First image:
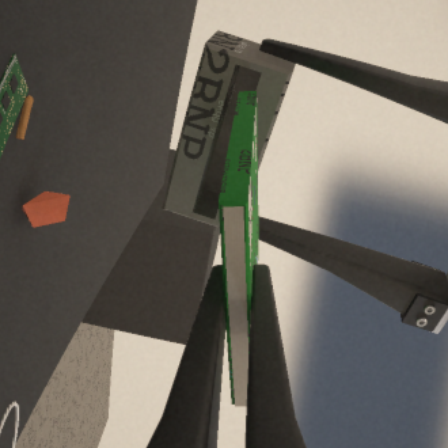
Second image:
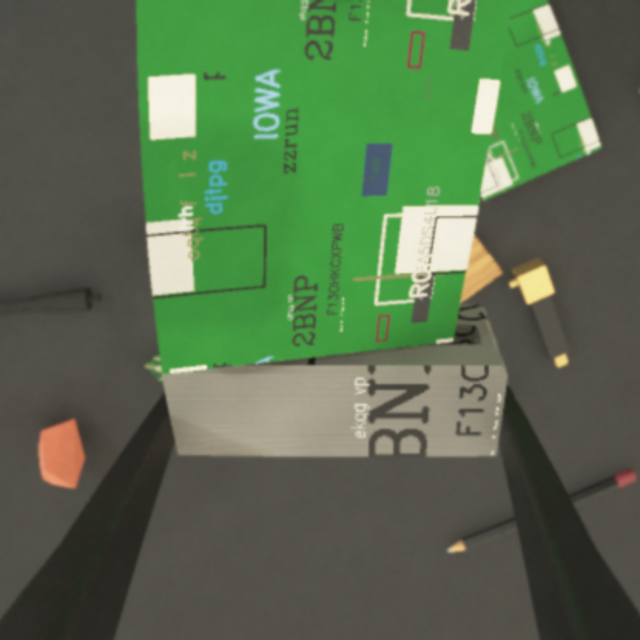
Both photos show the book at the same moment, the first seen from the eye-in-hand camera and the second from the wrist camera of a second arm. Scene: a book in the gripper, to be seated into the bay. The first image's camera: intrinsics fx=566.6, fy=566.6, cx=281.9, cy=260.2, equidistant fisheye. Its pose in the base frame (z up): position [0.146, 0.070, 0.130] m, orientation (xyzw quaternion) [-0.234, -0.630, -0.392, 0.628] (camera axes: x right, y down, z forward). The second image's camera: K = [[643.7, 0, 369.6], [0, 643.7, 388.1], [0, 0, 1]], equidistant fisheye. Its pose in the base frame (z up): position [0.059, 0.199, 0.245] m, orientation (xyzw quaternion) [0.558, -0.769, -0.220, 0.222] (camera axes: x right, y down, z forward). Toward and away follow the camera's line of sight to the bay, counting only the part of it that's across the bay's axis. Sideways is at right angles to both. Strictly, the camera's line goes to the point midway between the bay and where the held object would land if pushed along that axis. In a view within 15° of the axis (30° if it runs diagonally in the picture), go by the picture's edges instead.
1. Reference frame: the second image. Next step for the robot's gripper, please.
Tilt the book's rear end 5° left and 6° farther from the camera, pivoting on its leading end. Twist it 18° clockwise, as seen from its rear end. Shift the book 5.5 mm right and 11.5 mm farther from the camera. Then slide it straight in.
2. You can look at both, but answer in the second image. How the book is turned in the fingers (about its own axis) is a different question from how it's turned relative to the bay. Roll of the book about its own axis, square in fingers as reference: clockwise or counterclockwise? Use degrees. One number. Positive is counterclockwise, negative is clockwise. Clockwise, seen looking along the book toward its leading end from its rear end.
0
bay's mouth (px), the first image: (224, 146)
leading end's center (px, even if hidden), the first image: (249, 169)
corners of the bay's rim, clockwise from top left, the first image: (235, 64), (261, 72), (214, 219), (192, 212)
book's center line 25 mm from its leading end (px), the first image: (247, 198)
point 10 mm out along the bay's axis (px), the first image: (218, 157)
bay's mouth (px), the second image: (335, 334)
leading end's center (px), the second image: (310, 350)
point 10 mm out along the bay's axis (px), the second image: (334, 293)
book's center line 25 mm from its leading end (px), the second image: (316, 241)
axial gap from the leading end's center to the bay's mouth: 2.5 mm
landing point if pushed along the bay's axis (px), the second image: (311, 360)
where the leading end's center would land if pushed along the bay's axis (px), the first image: (250, 166)
